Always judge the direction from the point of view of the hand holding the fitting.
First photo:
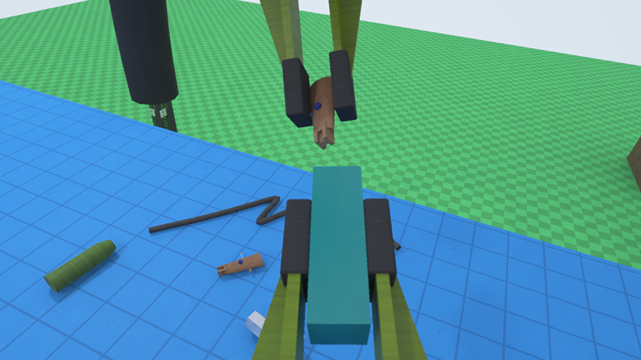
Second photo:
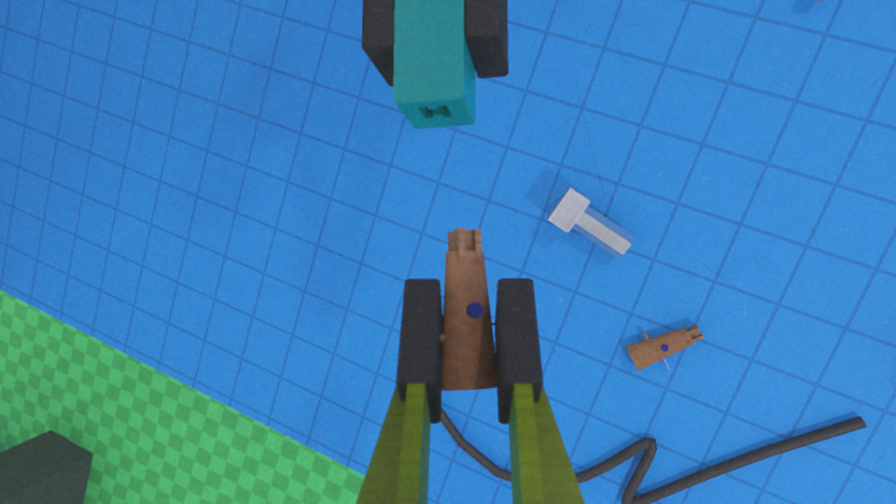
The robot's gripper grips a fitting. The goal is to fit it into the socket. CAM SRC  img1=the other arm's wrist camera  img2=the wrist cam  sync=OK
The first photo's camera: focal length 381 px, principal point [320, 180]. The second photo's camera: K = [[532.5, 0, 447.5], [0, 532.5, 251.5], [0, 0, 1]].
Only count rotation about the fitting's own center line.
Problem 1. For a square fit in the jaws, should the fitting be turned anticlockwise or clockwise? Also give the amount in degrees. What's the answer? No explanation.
Anticlockwise, 26 degrees
